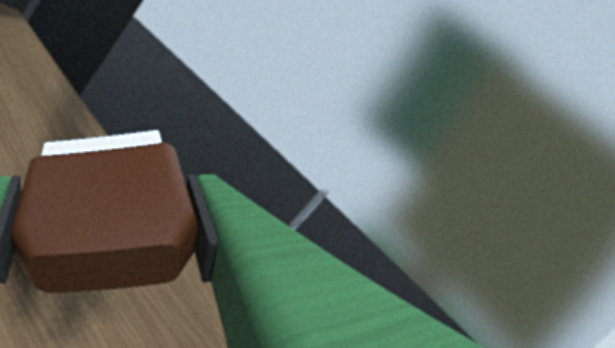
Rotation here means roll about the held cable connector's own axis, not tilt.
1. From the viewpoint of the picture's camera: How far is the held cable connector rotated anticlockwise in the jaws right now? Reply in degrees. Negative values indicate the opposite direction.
7
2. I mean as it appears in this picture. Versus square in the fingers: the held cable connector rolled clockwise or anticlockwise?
anticlockwise
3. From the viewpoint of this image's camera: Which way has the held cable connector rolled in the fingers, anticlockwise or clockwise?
anticlockwise
